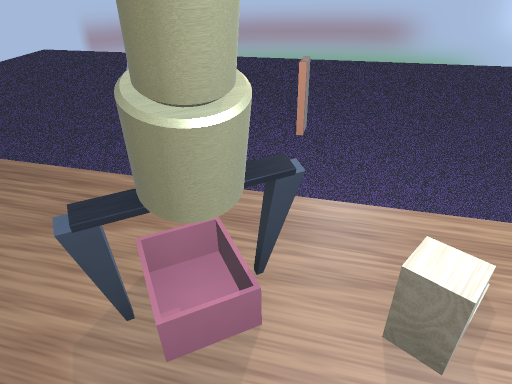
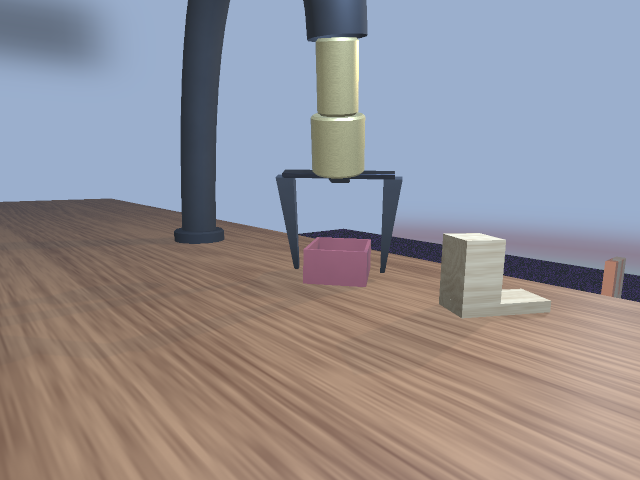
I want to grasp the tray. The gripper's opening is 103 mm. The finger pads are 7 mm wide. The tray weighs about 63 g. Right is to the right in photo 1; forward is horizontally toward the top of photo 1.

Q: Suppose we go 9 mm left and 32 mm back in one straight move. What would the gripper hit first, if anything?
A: The tray
